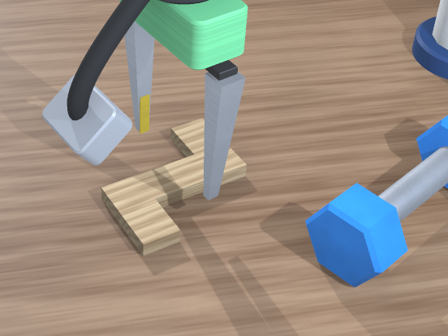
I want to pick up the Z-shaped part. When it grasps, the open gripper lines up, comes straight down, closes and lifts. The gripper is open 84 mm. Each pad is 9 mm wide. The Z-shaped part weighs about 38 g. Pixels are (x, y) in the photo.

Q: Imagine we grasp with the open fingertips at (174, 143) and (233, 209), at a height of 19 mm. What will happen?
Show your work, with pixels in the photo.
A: Way in: clear.
Between the pads: nothing. They close 7 mm short of it.
Answer: The fingers miss it, and close on air.
